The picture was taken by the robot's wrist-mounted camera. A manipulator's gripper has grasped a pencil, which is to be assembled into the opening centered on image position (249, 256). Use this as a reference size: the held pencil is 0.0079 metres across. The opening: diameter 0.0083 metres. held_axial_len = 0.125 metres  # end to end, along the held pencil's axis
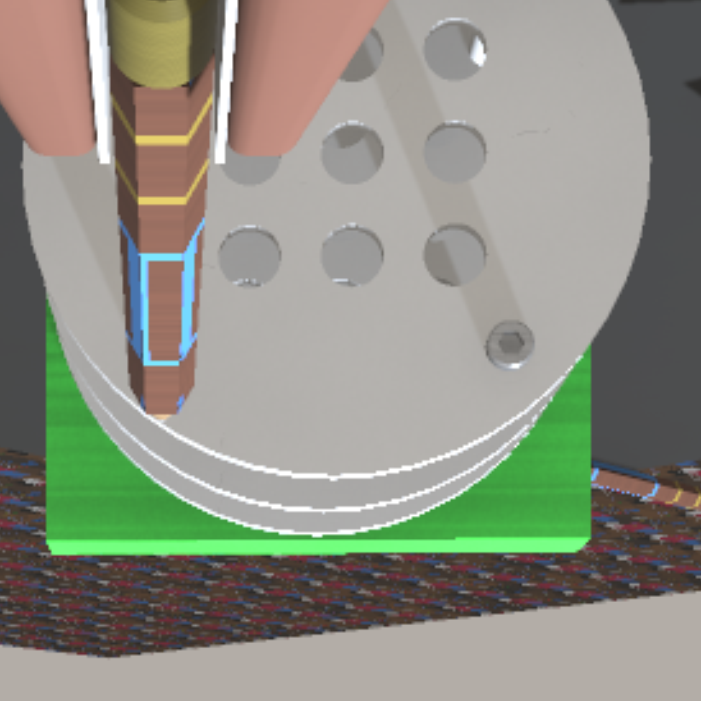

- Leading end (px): (161, 418)
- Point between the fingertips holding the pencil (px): (161, 79)
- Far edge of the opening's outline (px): (249, 225)
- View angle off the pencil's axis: 13.6 deg
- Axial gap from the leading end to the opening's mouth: 4.0 mm
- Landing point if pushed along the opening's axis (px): (162, 426)
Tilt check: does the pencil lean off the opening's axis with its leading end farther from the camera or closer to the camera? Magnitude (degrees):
0.0 deg
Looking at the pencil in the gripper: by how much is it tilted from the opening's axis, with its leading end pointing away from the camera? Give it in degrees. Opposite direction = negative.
0.0
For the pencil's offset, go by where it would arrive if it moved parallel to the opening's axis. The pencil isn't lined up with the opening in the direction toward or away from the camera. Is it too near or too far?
Too near
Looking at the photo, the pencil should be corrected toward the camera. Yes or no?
No
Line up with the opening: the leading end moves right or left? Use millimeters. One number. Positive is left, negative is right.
-11.9
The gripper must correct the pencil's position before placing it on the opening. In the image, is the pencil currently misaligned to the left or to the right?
To the left
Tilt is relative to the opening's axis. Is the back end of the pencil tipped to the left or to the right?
right
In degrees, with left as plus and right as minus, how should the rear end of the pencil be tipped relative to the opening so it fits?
+1.6°
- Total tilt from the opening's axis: 1.6 deg
